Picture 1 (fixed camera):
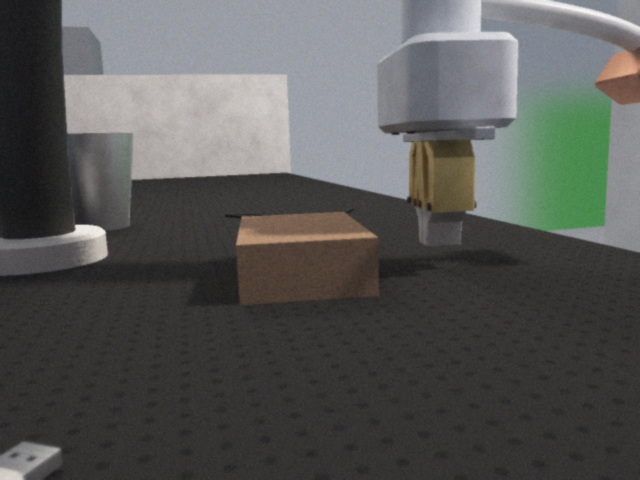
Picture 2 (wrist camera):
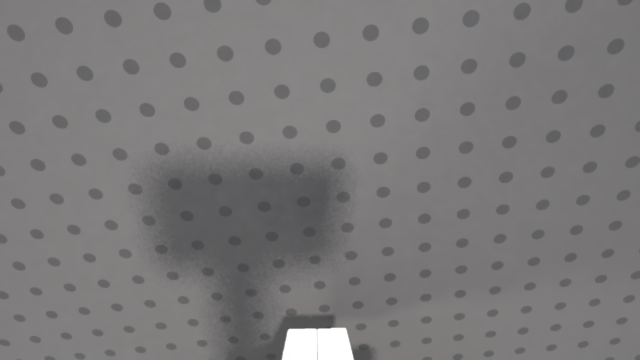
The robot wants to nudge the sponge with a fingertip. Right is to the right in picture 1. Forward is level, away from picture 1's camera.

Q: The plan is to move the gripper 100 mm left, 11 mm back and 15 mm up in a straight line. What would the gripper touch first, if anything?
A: The sponge
